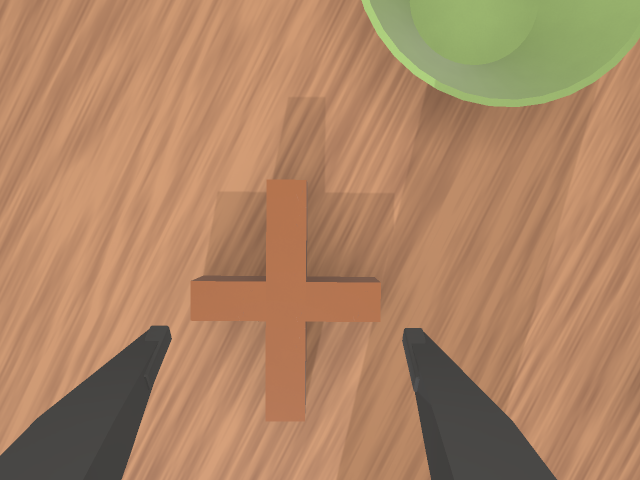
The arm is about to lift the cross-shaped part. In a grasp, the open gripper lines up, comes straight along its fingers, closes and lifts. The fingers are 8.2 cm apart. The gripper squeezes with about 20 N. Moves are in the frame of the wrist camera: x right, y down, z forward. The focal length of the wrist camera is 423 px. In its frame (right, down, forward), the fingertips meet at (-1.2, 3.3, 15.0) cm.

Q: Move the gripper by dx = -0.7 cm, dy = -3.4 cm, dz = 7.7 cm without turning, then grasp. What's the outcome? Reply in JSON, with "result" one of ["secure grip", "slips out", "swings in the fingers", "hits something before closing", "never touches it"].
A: {"result": "secure grip"}
